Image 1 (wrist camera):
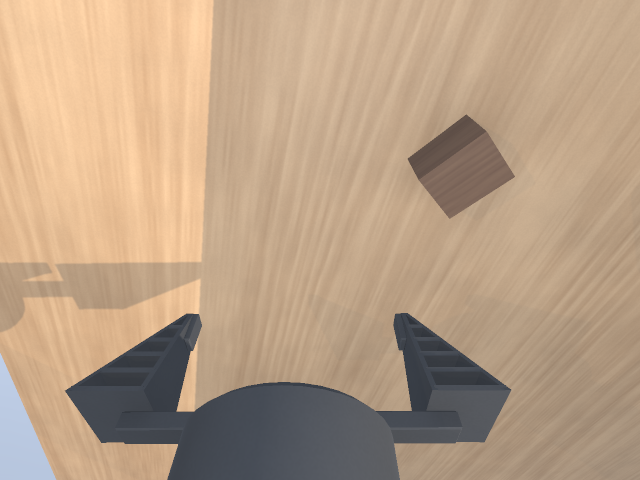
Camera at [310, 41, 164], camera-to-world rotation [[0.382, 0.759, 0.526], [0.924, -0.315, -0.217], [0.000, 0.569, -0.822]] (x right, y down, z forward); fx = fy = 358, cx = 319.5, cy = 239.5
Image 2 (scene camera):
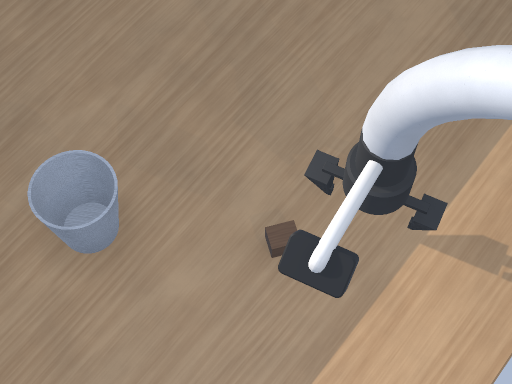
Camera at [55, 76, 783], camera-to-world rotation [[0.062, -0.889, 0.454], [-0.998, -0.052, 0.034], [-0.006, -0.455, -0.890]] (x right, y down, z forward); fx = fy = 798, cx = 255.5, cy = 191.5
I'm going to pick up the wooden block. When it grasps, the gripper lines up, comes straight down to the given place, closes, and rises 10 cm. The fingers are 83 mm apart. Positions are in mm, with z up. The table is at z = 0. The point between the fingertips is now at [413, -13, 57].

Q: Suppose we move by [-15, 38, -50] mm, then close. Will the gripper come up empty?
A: Yes

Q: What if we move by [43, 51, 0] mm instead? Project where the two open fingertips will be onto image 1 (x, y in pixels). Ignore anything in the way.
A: [346, 349] and [526, 348]

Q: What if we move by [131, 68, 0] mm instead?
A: [425, 433] and [568, 433]

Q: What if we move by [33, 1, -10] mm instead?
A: [244, 345] and [410, 345]

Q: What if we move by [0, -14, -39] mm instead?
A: [197, 271] and [354, 271]

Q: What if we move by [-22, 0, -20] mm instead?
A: [186, 253] and [372, 252]

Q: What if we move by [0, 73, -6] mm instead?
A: [360, 259] and [569, 259]

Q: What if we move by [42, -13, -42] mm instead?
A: [240, 316] and [379, 316]

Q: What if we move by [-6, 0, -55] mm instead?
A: [222, 236] and [373, 236]
